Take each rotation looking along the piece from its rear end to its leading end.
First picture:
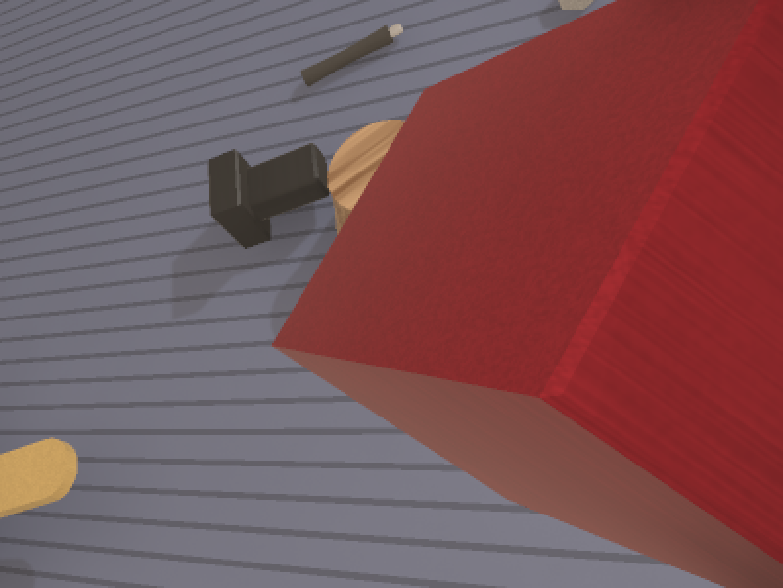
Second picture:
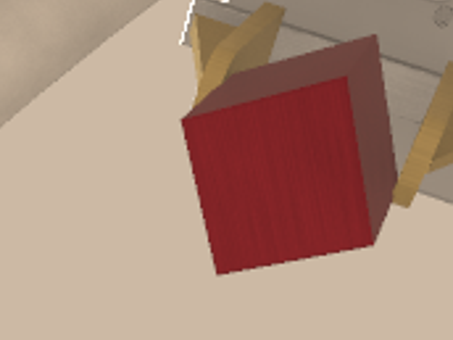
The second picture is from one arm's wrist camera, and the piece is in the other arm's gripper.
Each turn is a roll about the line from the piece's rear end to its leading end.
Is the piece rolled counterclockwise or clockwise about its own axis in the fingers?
clockwise
